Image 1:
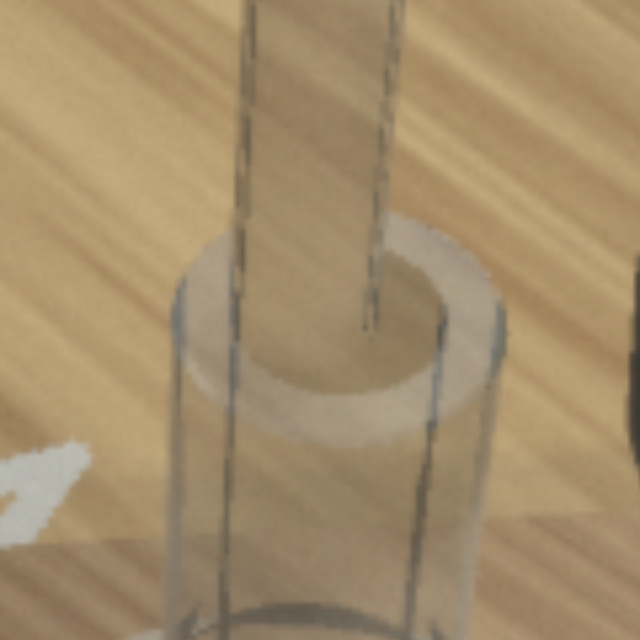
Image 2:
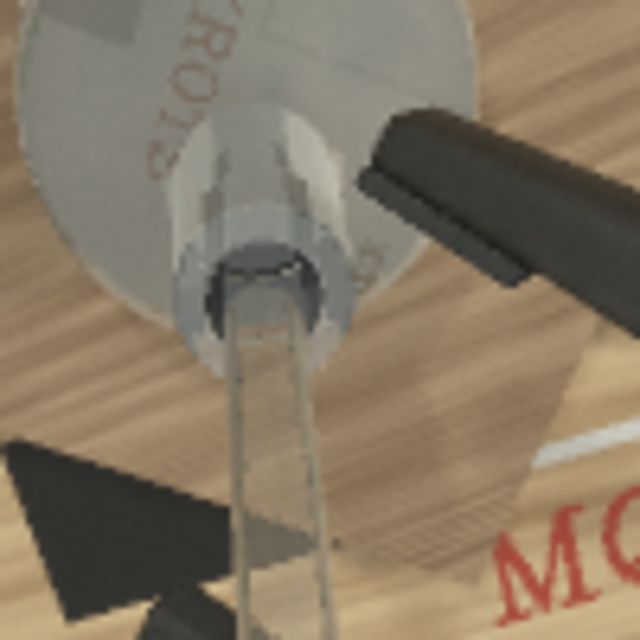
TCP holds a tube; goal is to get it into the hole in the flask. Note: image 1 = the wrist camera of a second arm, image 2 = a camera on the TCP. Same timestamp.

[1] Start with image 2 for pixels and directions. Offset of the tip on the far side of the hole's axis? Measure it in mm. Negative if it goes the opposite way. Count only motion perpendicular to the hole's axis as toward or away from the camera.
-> 2.1

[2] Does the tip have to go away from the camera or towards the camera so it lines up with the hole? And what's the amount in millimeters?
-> Towards, 2.1 mm
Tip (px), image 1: [302, 315]
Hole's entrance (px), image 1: [339, 316]
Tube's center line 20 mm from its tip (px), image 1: [322, 24]
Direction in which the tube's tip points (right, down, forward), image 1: [0.00, 0.68, 0.73]
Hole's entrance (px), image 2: [263, 300]
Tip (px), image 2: [262, 325]
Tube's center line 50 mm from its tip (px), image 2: [282, 566]
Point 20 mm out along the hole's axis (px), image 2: [271, 383]
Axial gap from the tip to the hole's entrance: 0.8 mm
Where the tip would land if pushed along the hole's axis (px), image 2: [262, 322]
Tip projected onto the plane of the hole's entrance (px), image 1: [301, 325]
